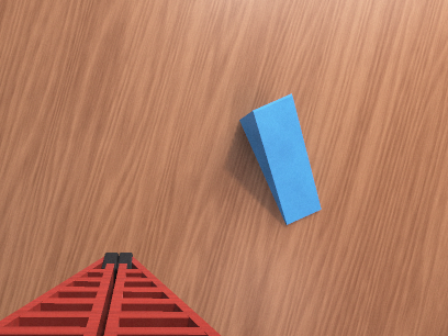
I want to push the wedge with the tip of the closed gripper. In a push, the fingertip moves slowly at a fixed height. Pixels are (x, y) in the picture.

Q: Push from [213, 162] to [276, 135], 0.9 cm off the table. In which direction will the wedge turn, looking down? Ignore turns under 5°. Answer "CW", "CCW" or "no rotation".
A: CW

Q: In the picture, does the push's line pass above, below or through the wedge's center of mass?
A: Above it

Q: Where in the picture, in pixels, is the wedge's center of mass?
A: [278, 147]

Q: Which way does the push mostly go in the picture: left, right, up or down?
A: right
